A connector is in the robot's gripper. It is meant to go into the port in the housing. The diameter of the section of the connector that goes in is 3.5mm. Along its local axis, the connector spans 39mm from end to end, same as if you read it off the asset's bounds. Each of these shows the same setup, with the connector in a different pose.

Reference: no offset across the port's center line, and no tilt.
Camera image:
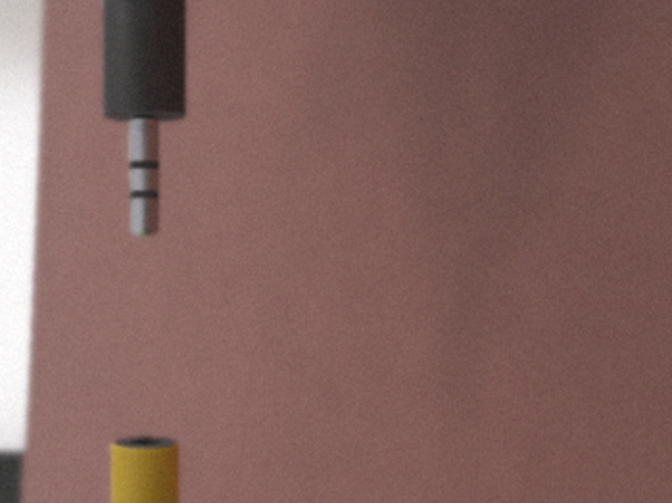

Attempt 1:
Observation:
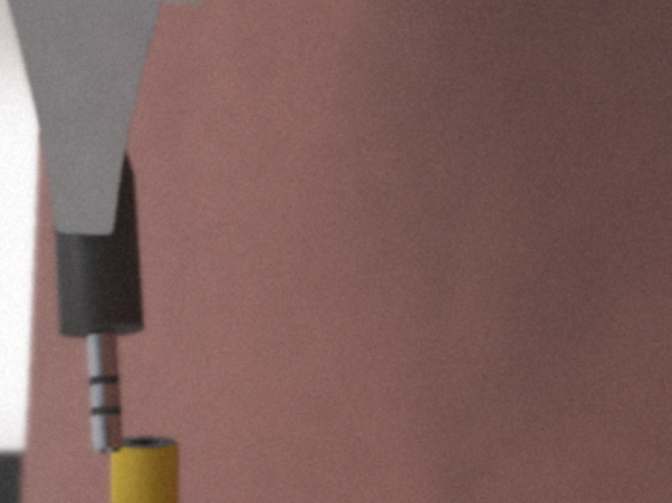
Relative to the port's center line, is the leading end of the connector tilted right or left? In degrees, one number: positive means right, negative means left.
+3
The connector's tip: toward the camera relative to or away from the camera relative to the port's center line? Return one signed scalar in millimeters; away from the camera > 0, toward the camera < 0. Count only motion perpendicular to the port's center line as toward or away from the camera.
-8.4
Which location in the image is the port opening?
(145,442)
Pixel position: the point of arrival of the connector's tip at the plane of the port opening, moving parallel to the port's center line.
(108,456)
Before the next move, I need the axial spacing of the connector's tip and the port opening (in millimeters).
0.4 mm

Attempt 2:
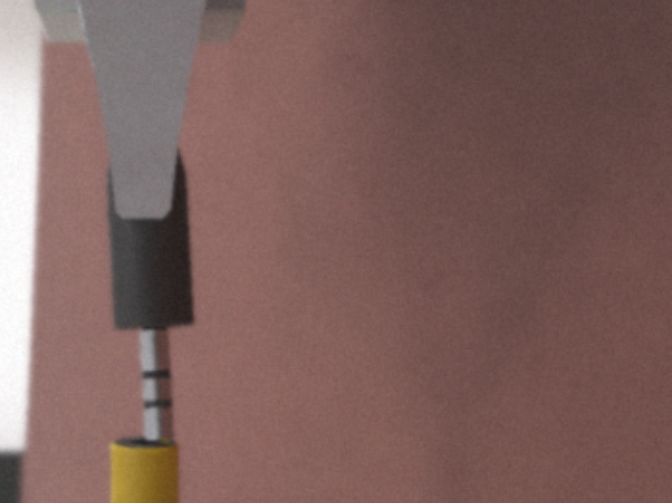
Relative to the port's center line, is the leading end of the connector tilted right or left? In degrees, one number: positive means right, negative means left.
+3
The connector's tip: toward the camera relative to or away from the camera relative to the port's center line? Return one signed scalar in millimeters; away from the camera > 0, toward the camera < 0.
-1.7
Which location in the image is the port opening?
(145,442)
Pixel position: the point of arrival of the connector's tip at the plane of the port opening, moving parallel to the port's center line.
(160,445)
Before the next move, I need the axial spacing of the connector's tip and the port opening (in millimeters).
0.3 mm

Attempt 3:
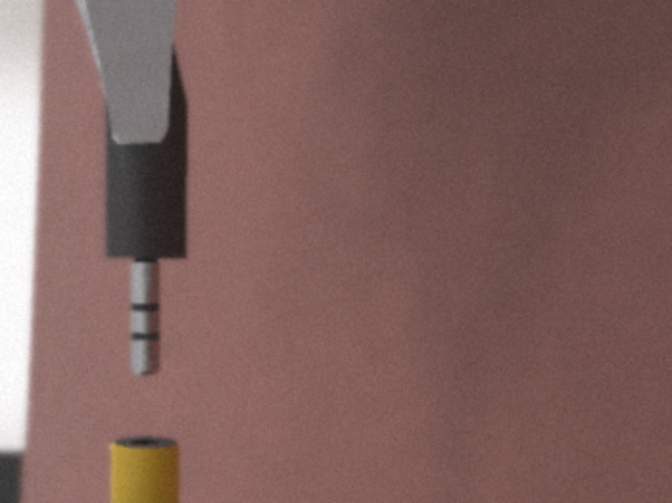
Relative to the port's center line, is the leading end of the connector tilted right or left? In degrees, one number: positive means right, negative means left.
0
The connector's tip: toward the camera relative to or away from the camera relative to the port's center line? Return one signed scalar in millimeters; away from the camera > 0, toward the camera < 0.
-0.1
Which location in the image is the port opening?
(145,442)
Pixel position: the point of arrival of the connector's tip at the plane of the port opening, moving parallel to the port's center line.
(145,442)
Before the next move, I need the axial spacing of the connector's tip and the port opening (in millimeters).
8.4 mm

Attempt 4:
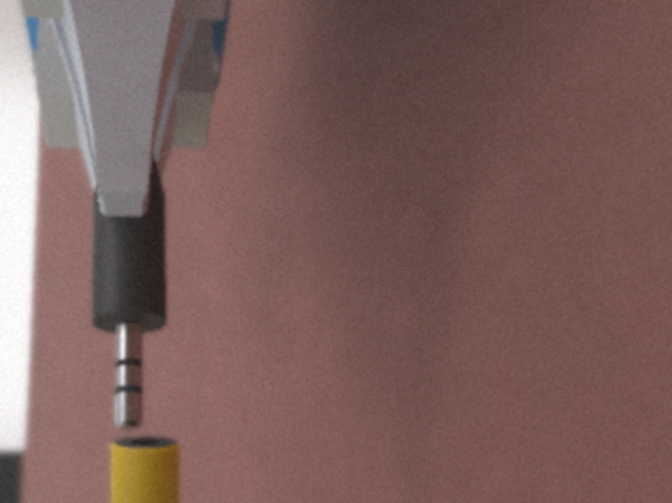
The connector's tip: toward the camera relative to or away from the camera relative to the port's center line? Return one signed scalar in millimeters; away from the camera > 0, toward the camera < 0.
+4.3
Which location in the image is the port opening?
(145,442)
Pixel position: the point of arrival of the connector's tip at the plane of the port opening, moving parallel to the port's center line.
(129,435)
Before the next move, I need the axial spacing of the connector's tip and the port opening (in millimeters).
1.1 mm

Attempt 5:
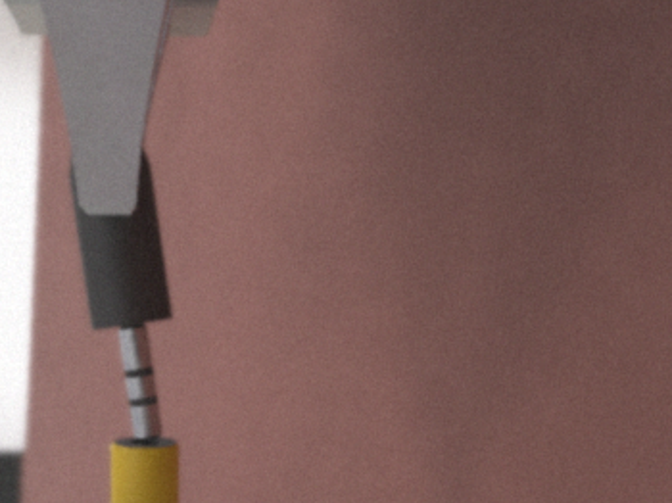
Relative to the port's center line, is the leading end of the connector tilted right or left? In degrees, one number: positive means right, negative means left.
+8
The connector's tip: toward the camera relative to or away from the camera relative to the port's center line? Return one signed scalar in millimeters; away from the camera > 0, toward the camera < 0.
-1.5
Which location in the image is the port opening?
(145,442)
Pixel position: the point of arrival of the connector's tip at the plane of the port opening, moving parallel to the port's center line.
(149,444)
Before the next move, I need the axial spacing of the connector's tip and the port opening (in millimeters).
0.7 mm

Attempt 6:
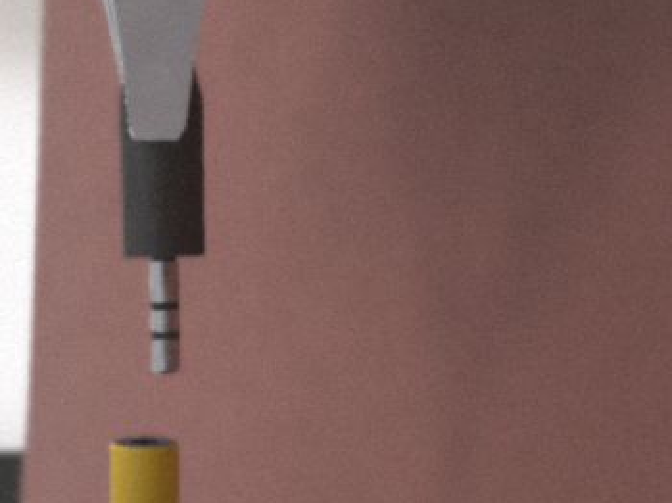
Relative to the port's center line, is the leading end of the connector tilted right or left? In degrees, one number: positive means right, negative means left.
+1
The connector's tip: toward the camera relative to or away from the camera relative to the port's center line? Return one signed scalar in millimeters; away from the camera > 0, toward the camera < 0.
-0.6
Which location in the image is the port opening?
(145,442)
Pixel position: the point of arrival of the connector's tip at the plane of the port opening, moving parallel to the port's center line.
(166,443)
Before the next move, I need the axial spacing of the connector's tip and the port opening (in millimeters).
8.6 mm

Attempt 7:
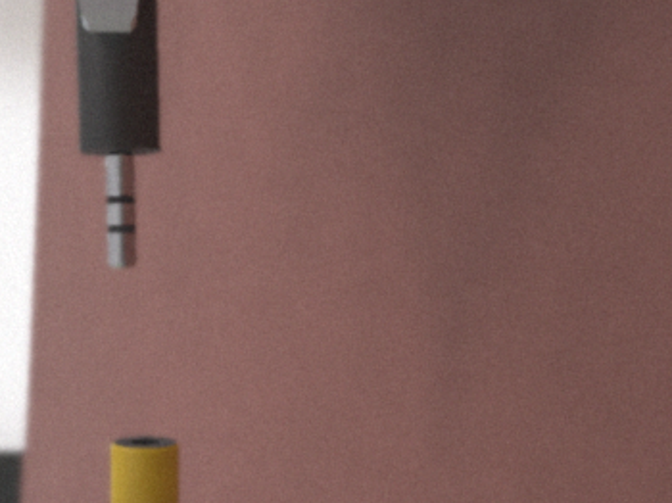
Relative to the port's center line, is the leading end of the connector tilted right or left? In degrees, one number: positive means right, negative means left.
+1
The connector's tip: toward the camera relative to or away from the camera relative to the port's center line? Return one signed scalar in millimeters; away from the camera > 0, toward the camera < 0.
+2.2
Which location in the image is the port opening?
(145,442)
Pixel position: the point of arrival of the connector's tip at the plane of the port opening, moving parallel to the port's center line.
(123,439)
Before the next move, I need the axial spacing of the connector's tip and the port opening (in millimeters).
21.3 mm
